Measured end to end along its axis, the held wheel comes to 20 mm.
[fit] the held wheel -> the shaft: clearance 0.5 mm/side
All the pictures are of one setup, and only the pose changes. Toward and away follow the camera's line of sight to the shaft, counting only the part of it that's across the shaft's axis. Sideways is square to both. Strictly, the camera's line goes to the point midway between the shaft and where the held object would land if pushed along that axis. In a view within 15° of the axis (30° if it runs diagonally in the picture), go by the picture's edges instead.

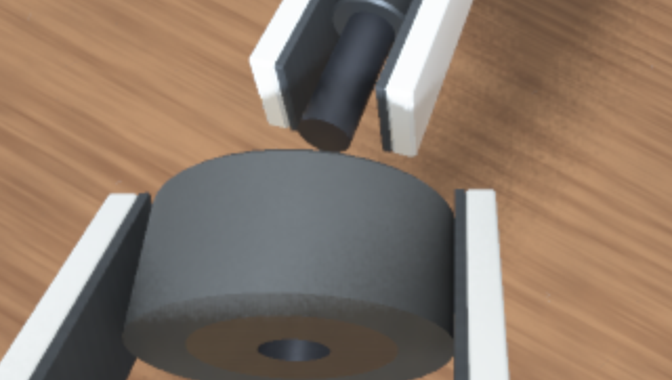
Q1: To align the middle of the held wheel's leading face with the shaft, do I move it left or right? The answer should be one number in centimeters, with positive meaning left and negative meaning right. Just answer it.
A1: +0.30
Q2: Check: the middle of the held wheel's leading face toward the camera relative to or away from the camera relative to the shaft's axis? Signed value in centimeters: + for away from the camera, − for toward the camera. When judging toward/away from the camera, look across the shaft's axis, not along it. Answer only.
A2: +0.15
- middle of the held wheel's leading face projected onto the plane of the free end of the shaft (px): (339, 147)
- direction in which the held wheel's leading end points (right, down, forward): [-0.02, -0.81, 0.59]

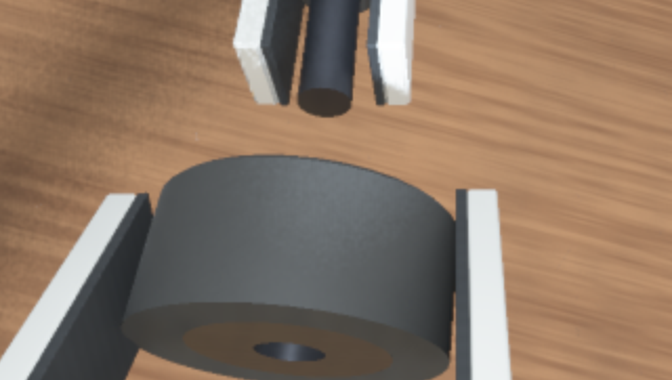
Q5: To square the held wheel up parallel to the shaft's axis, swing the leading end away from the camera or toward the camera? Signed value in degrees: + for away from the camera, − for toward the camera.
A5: +3
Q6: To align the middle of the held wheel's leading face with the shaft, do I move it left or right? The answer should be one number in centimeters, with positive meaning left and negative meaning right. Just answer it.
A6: +0.02
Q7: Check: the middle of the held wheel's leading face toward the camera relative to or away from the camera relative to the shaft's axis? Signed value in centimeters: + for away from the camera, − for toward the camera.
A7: +0.23
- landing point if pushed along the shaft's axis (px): (325, 110)
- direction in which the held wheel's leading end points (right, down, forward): [0.06, -0.83, 0.55]

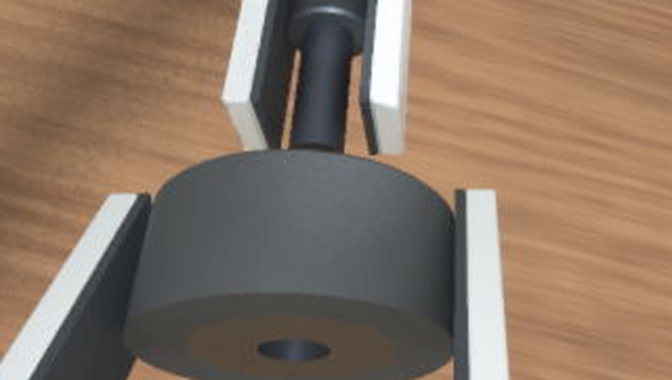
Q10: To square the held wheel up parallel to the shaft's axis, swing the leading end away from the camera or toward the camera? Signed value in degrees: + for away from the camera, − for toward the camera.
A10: 0
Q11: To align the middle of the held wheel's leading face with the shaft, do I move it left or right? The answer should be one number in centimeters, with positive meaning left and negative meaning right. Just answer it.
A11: 0.00
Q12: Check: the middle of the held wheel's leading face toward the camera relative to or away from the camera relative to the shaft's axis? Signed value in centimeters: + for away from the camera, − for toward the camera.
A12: 0.00
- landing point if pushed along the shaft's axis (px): (315, 156)
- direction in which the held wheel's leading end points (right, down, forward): [-0.02, -0.81, 0.59]

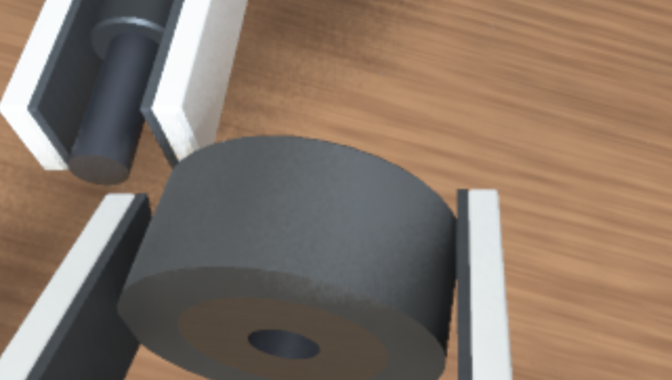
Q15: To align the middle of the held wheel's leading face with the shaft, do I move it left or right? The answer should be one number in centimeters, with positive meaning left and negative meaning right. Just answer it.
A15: +3.26
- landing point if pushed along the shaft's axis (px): (321, 179)
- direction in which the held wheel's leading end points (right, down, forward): [0.09, -0.75, 0.66]

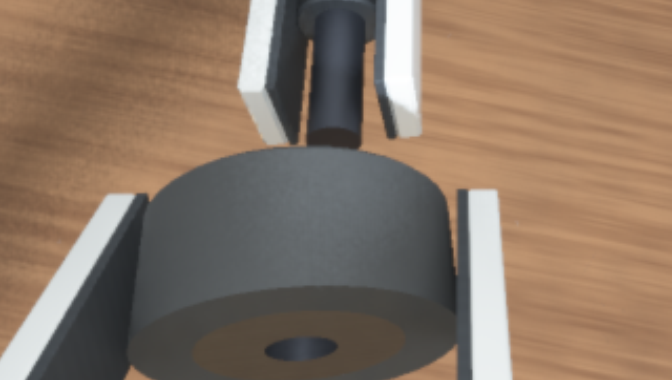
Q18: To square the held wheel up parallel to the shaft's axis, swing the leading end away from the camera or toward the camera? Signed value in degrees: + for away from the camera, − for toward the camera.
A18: -1
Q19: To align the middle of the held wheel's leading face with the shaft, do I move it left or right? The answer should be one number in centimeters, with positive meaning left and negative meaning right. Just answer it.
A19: -0.41
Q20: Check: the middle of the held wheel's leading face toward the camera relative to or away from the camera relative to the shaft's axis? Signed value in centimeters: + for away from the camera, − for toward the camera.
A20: +0.23
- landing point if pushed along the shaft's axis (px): (307, 147)
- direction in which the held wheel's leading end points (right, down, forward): [-0.13, -0.80, 0.59]

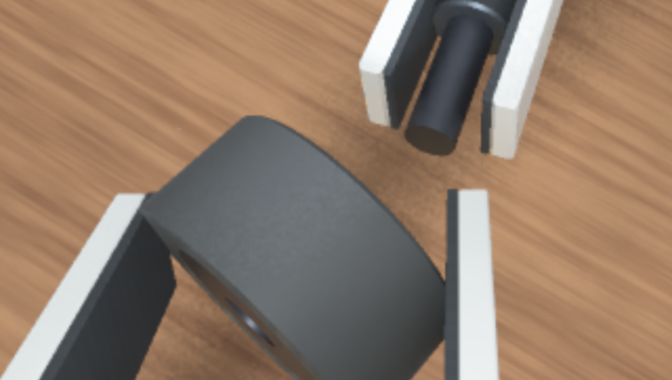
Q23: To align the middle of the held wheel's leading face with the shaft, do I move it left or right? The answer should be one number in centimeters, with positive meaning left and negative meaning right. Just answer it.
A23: -0.73
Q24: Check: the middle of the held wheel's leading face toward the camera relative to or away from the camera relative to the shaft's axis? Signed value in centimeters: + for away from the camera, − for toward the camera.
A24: -0.08
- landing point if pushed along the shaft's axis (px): (388, 122)
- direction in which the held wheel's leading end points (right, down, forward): [0.63, -0.63, 0.46]

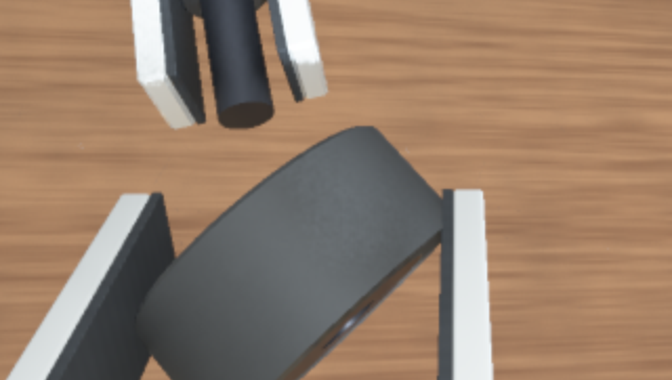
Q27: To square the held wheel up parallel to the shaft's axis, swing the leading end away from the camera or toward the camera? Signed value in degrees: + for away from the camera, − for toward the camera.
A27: +8
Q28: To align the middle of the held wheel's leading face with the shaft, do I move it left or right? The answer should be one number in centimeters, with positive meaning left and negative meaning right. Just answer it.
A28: -0.03
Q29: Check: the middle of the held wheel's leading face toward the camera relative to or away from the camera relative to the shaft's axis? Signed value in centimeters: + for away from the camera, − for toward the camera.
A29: +0.02
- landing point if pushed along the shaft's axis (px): (244, 116)
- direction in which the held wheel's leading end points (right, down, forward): [-0.69, -0.70, 0.18]

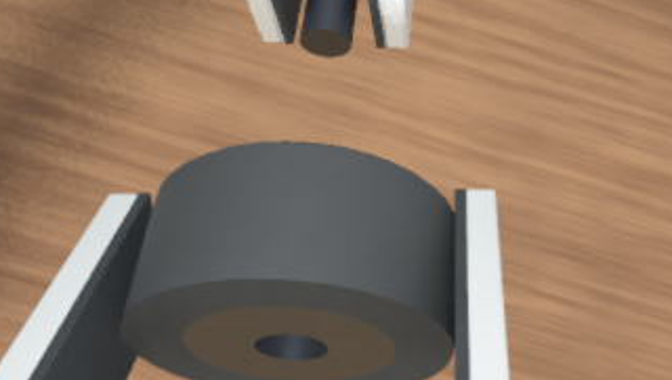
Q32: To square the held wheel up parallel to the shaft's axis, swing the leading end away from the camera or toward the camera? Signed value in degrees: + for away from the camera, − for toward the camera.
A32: -8
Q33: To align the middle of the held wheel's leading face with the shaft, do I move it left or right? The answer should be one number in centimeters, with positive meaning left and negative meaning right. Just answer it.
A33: +0.17
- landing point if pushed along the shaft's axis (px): (335, 44)
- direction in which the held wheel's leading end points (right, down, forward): [0.00, -0.78, 0.63]
